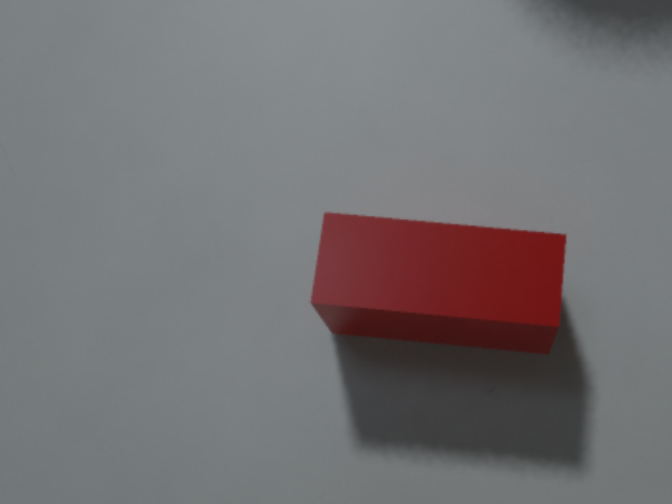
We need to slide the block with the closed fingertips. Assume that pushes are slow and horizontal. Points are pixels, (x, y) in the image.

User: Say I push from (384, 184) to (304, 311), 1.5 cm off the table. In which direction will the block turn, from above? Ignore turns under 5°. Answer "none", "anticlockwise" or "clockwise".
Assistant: anticlockwise
